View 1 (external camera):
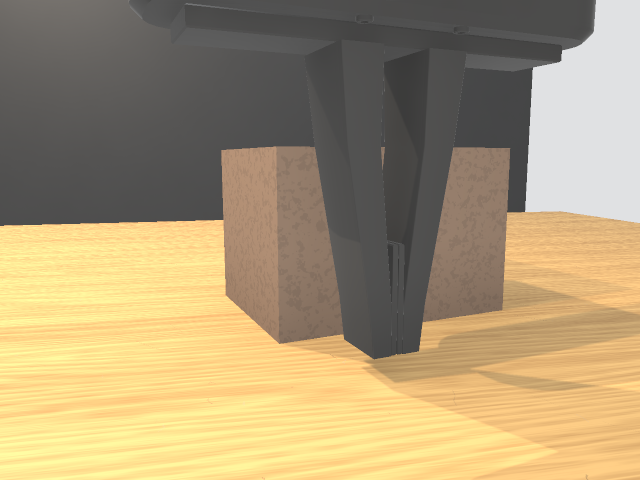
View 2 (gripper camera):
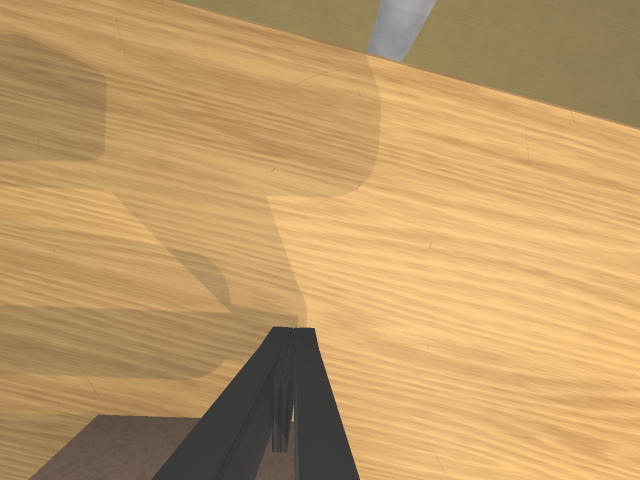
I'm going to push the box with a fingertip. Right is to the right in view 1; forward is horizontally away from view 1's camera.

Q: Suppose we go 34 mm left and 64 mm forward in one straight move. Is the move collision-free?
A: No.
